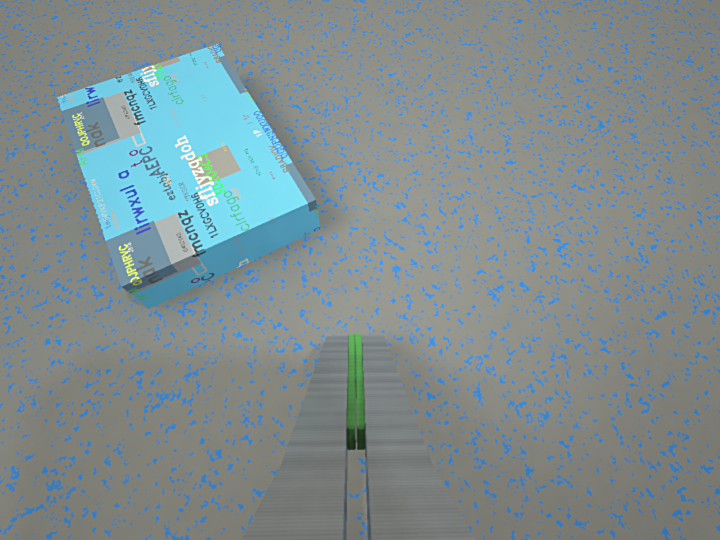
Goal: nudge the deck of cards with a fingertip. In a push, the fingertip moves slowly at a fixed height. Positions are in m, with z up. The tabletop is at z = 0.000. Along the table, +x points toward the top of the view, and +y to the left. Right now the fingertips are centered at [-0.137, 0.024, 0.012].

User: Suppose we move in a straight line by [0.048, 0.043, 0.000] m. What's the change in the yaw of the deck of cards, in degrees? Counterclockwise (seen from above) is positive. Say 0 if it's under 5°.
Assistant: 0

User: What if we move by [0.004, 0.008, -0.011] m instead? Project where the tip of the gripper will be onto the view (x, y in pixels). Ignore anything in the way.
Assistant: [330, 340]
